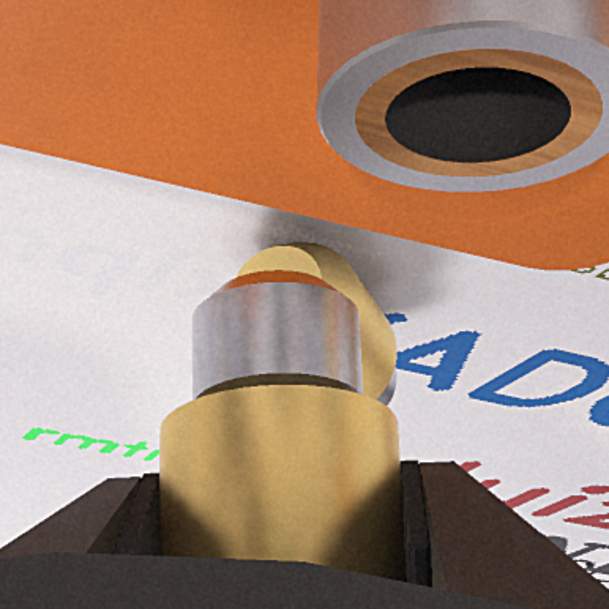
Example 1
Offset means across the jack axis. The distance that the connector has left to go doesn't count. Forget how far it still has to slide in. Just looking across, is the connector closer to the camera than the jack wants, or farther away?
farther away
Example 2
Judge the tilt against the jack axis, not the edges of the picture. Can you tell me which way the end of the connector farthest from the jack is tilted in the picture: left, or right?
Right
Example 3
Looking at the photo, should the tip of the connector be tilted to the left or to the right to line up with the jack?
To the right.
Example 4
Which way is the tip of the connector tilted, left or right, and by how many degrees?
Left, 3 degrees
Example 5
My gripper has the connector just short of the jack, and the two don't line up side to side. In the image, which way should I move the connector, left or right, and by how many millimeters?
Right, 19 mm
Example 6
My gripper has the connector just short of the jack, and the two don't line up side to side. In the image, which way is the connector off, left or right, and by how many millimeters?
Left, 19 mm
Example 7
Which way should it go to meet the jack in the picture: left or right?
Right
